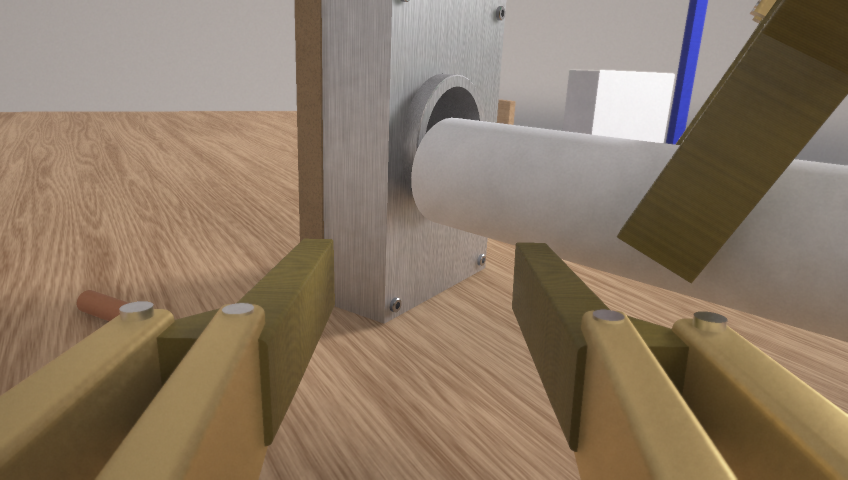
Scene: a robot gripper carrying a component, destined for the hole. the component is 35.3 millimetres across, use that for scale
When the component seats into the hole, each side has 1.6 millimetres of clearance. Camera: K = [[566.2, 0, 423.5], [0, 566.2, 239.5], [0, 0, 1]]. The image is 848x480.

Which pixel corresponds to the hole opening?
[454, 142]
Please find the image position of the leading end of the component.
[448, 171]
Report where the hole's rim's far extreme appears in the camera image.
[479, 146]
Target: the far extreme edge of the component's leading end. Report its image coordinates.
[480, 175]
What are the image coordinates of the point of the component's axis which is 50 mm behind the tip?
[584, 199]
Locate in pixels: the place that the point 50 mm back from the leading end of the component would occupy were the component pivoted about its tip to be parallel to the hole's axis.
[596, 195]
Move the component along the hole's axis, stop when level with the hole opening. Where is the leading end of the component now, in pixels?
[431, 168]
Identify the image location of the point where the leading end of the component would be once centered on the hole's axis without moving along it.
[471, 144]
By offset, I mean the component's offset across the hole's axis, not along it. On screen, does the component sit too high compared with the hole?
No
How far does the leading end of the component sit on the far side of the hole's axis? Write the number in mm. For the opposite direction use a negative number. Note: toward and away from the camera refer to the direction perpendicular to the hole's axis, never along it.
-13
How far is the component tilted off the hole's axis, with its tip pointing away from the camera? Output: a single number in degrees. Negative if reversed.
10
